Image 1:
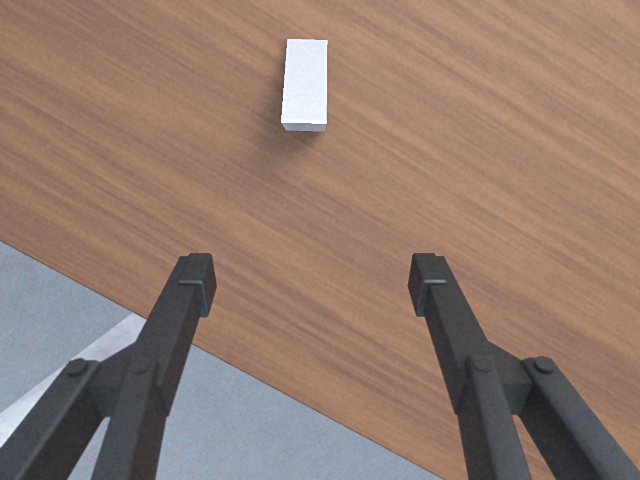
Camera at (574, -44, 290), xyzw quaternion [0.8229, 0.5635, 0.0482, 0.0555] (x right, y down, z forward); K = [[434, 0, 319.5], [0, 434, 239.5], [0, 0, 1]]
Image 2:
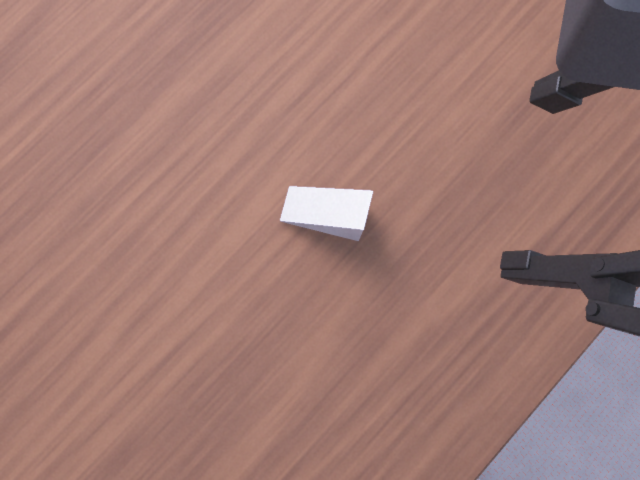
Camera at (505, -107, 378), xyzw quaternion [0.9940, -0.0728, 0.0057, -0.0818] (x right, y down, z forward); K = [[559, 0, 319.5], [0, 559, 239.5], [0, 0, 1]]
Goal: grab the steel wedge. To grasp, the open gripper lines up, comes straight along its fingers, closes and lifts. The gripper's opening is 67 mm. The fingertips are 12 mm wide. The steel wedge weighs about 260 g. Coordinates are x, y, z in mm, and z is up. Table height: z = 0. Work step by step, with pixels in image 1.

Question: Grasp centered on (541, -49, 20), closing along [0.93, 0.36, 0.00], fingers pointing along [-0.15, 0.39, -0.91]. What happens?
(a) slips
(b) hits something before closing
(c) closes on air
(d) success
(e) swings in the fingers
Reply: Open fingertips: (247, 84) and (322, 168)
Their height above the table: 20 mm
Way in: clear.
The fingers overlap it by 14 mm from their tips.
They meet a corner or a slope.
That's too steep for friction to hold.
Answer: a
